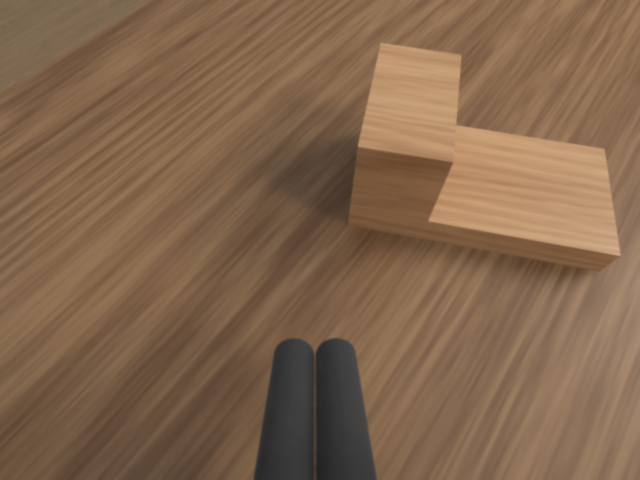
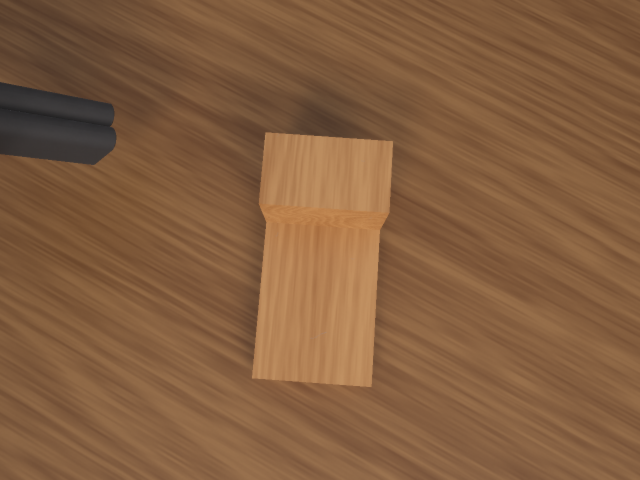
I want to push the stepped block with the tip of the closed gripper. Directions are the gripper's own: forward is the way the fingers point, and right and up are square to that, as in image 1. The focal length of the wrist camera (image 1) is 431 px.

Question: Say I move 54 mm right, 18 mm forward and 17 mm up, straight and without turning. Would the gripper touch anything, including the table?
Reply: No
